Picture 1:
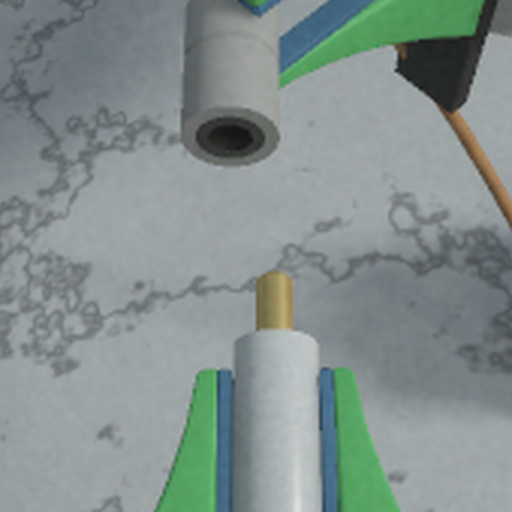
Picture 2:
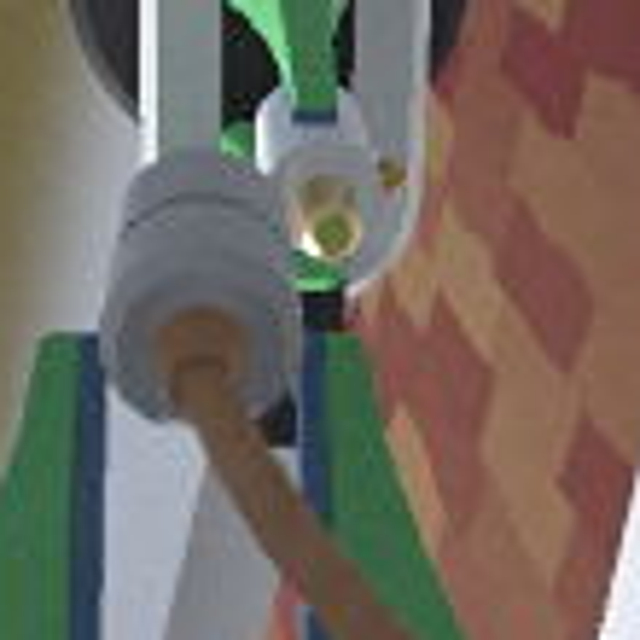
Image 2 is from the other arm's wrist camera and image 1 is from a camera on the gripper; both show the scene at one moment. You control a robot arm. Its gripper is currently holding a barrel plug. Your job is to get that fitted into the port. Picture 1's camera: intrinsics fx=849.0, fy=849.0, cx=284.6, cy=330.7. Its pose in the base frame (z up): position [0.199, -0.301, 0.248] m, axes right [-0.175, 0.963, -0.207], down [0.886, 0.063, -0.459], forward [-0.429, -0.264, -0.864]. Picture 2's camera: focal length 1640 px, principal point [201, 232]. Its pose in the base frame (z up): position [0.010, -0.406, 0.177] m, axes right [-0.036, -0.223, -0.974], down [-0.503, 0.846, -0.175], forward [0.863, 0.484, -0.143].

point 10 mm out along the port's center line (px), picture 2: [201, 193]
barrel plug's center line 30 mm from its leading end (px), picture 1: [276, 478]

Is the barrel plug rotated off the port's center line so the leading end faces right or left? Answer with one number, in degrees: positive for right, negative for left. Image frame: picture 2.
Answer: 0
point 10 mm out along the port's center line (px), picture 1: [229, 198]

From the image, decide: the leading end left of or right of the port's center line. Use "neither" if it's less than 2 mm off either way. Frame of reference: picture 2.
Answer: right

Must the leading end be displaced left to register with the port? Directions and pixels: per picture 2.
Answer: yes
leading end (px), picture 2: [332, 235]
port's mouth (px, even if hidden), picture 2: [201, 231]
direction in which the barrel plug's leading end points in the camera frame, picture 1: [-0.02, -0.92, 0.40]
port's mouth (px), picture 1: [230, 138]

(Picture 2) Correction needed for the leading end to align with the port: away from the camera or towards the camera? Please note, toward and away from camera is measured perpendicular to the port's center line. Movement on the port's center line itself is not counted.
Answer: towards

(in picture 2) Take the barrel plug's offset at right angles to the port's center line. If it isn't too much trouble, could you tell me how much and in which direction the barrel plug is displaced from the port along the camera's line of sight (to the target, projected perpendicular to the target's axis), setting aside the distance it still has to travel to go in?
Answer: 7.5 mm away from the camera
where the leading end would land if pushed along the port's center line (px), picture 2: [347, 300]
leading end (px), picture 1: [274, 277]
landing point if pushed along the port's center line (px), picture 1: [273, 185]
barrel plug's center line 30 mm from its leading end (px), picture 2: [311, 144]

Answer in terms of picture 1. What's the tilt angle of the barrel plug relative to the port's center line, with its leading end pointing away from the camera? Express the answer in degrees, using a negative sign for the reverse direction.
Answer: 0
